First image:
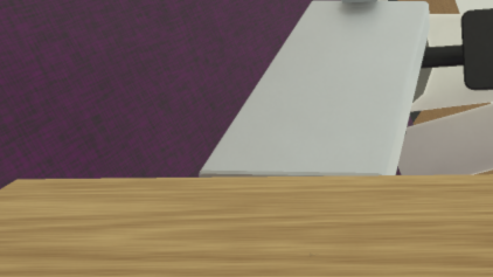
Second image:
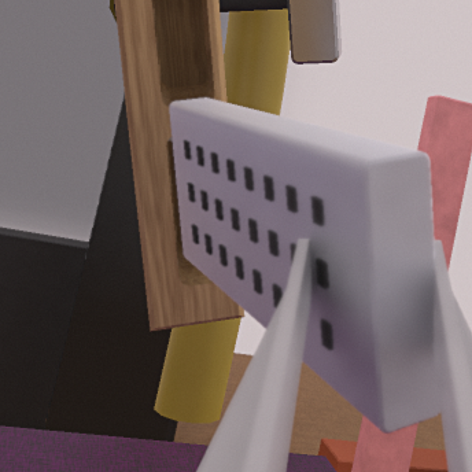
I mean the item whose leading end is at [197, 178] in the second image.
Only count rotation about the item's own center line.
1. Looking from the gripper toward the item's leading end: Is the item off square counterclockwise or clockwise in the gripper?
counterclockwise
